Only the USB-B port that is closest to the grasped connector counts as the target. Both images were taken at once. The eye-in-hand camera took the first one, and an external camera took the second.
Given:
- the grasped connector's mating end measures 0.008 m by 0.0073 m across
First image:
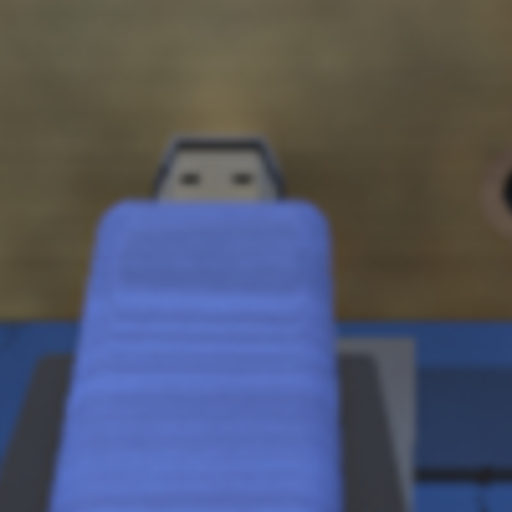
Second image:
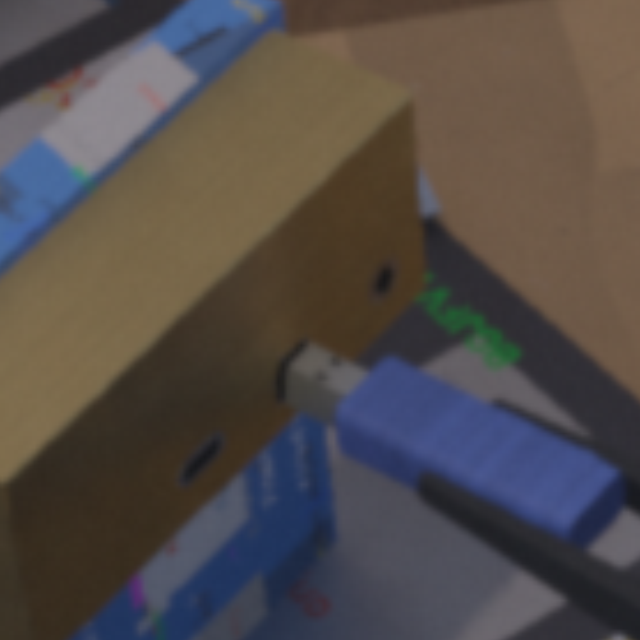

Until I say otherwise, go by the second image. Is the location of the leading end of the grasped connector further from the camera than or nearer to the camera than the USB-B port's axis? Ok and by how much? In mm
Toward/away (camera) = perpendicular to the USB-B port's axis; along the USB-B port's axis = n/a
0.0 mm

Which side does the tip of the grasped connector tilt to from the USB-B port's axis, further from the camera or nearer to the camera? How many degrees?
0°
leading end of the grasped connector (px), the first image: (218, 198)
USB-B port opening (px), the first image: (218, 192)
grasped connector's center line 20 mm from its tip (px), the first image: (211, 323)
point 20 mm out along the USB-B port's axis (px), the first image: (211, 315)
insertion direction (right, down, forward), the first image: [-0.02, -0.23, 0.97]
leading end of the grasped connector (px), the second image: (300, 371)
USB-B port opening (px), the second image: (293, 368)
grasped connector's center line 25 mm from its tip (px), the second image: (434, 438)
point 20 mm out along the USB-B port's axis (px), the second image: (400, 422)
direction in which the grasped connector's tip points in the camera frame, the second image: [-0.77, -0.44, 0.47]
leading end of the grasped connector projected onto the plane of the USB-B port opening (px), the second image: (293, 368)
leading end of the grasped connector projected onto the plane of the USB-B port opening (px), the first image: (218, 191)
